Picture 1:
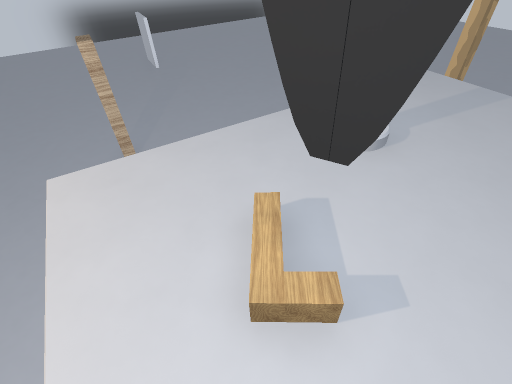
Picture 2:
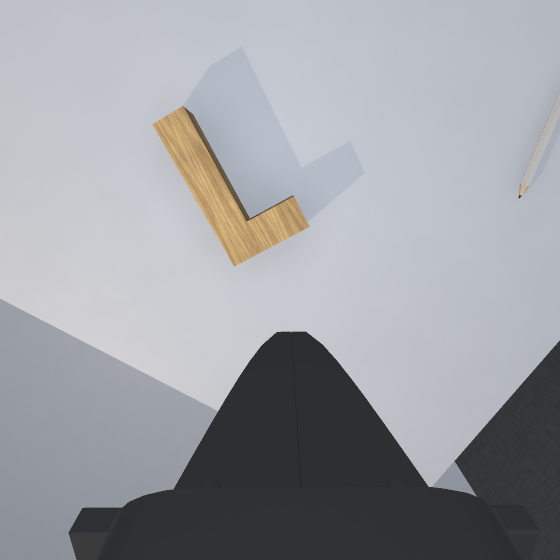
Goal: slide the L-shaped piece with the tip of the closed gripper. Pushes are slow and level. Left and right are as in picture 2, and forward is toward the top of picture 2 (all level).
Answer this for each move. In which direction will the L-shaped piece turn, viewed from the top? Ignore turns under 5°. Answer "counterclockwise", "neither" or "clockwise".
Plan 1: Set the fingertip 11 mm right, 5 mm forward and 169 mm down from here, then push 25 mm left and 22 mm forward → neither
